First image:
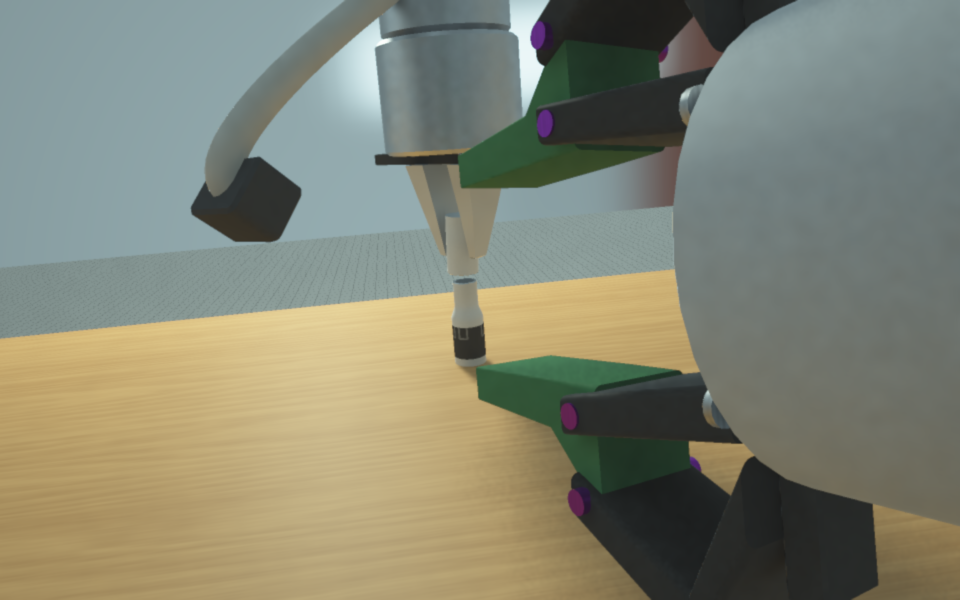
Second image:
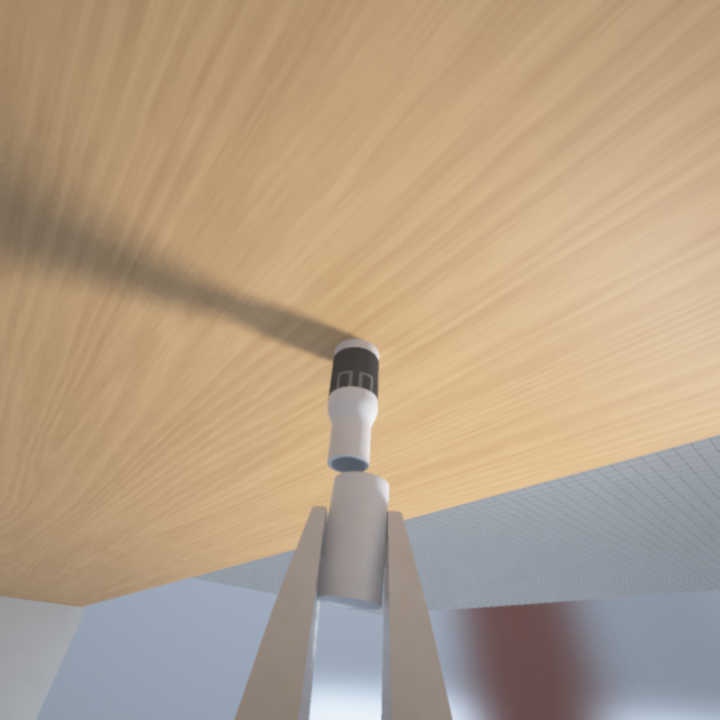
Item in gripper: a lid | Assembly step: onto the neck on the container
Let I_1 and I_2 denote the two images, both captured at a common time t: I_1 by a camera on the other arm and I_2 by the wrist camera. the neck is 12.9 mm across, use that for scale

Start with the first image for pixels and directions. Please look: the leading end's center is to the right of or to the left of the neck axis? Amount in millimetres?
left, 0.5 mm

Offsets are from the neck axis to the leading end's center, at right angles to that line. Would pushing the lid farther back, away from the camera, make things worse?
Yes

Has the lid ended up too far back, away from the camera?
Yes

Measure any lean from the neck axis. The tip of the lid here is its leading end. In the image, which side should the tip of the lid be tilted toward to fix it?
Right

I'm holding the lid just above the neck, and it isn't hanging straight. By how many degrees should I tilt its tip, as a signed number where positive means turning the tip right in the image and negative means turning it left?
3°

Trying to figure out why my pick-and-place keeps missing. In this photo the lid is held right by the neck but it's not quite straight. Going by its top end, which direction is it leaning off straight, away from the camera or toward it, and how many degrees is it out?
Toward the camera, 2°

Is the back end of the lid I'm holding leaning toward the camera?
Yes.
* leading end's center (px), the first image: (463, 271)
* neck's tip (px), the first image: (464, 280)
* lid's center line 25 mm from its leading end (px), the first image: (461, 226)
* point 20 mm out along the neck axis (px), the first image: (461, 243)
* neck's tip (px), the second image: (348, 465)
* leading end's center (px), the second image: (361, 482)
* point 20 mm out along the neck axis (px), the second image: (342, 535)
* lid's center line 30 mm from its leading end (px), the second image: (348, 597)
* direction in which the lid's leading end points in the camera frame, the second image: [0.11, -0.75, 0.65]
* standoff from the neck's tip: 3.7 mm
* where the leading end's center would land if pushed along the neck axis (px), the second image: (361, 471)
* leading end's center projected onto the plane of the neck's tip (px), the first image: (463, 278)
